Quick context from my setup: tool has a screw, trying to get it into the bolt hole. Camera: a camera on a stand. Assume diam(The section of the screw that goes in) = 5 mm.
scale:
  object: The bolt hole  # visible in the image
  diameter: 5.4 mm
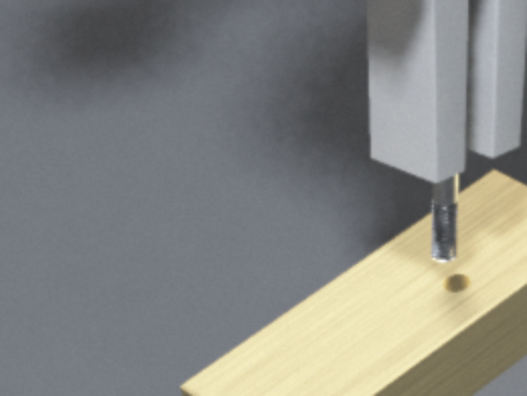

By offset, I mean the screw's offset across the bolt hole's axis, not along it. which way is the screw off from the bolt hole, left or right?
left
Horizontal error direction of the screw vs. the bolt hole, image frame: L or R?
L
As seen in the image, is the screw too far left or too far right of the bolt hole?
Too far left
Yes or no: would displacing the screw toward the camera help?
Yes
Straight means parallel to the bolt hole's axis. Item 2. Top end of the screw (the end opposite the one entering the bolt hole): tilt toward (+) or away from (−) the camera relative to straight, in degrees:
-11°
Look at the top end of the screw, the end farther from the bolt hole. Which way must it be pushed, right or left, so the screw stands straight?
Left
